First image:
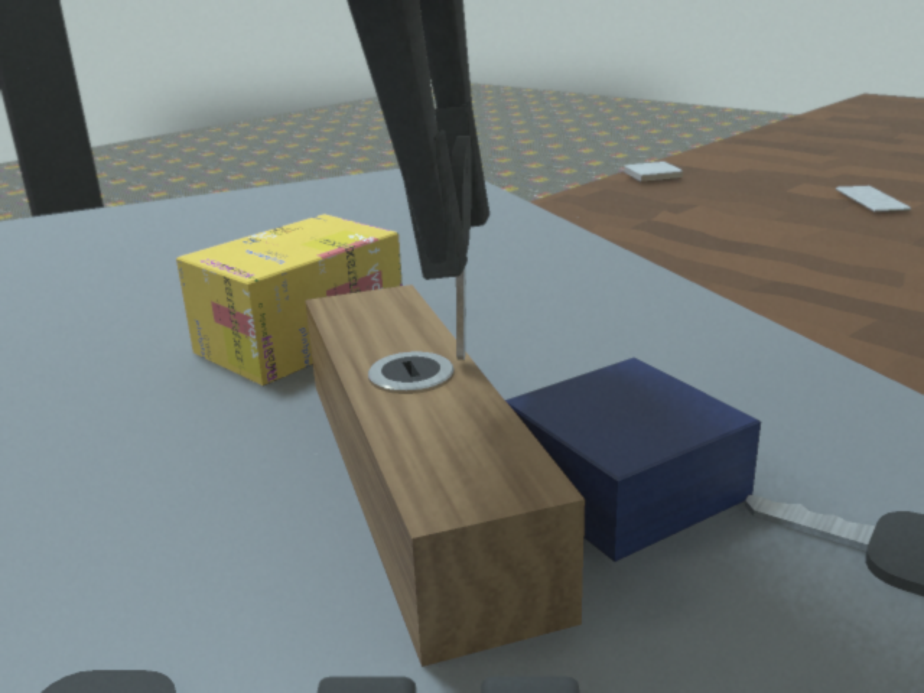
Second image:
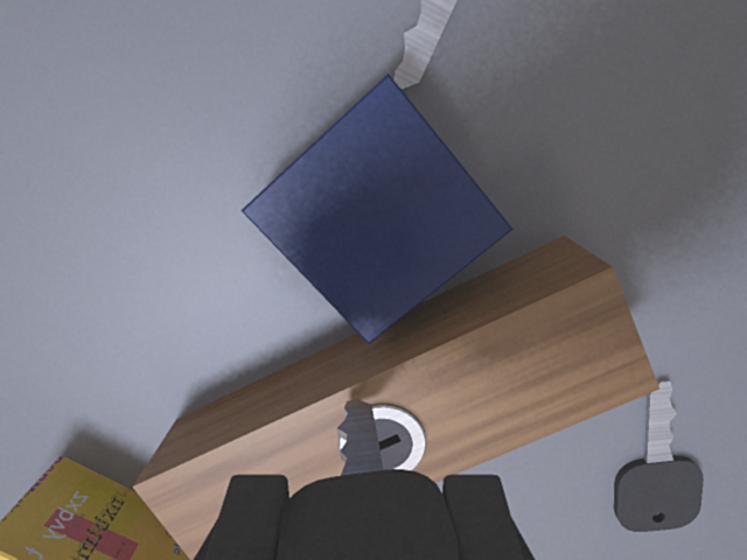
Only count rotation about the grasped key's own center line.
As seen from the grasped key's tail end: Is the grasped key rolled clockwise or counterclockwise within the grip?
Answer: Counterclockwise
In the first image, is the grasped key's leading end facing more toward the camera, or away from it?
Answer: Away
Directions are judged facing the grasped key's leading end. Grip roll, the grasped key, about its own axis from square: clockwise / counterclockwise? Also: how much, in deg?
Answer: 5 degrees clockwise
